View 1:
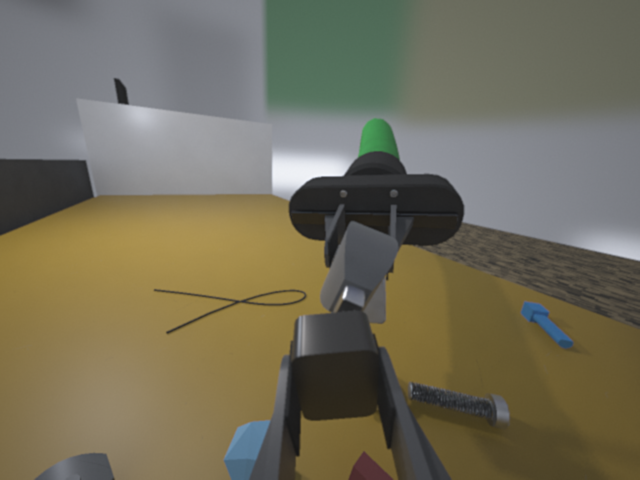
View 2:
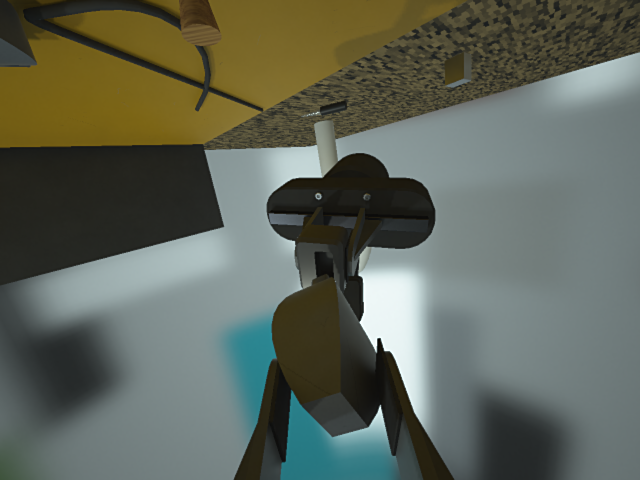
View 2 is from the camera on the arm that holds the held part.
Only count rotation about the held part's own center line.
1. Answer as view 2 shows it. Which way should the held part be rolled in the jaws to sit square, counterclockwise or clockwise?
clockwise
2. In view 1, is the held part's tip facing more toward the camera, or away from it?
toward
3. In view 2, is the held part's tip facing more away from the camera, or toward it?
away
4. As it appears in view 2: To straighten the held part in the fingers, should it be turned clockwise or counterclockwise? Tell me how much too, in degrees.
clockwise, 23 deg
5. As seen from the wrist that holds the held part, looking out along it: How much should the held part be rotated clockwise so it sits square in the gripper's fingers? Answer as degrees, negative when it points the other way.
23
